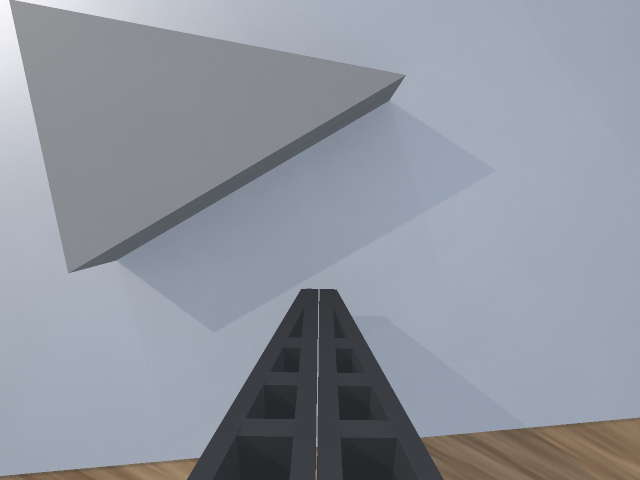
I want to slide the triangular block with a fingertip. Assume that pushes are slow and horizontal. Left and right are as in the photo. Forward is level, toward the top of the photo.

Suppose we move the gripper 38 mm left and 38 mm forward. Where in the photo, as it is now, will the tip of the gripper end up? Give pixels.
[133, 121]

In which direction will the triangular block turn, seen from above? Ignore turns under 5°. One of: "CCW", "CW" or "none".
CW
